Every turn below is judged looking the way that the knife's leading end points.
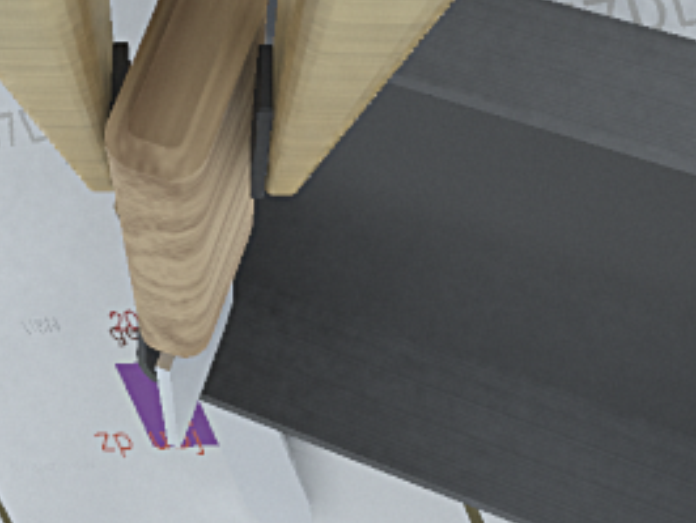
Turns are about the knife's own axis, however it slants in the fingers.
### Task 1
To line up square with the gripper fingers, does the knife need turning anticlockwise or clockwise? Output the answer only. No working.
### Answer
Anticlockwise
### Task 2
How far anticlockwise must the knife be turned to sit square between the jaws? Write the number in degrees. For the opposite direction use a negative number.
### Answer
19
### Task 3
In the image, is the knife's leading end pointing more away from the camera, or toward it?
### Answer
Away
